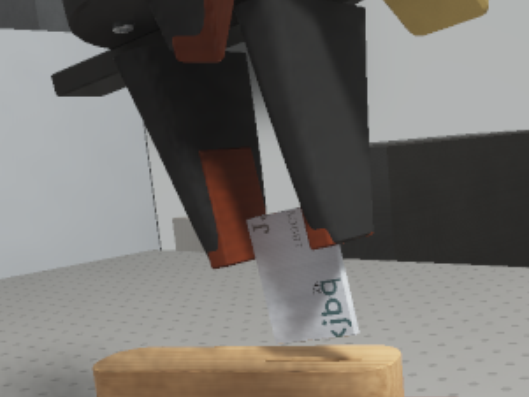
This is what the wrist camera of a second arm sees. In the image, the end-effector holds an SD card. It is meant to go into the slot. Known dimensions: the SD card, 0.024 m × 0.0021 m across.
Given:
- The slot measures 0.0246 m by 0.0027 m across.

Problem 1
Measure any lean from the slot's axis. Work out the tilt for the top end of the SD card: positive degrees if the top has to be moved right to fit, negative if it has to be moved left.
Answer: +8°
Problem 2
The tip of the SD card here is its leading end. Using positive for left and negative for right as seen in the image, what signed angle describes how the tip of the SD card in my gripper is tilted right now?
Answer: -8°
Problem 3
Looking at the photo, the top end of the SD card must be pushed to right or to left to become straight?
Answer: right
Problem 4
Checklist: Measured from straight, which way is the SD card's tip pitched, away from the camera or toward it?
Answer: The tip is pitched 6° toward the camera.
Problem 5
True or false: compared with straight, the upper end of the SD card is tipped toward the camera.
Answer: False
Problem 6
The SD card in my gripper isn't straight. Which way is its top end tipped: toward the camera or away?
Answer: Away from the camera.
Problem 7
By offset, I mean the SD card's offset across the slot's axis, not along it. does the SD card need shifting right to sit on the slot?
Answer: no
